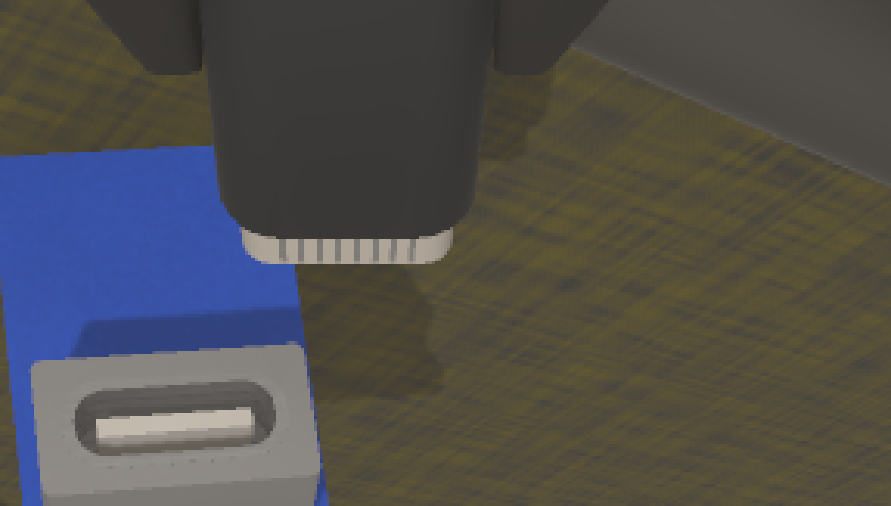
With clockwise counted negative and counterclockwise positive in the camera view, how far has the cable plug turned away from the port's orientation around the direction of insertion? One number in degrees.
-8°

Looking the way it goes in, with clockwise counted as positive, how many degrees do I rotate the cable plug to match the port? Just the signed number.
-8

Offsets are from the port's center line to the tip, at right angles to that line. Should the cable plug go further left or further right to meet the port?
left

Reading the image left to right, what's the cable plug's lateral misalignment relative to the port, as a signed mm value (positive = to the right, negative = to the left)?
+12.6 mm

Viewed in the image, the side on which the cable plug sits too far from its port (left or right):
Right

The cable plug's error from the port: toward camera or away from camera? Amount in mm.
Away from camera, 9.2 mm.

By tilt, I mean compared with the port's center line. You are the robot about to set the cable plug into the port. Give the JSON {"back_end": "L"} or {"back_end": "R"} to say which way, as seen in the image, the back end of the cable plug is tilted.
{"back_end": "L"}

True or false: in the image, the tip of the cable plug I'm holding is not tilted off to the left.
True
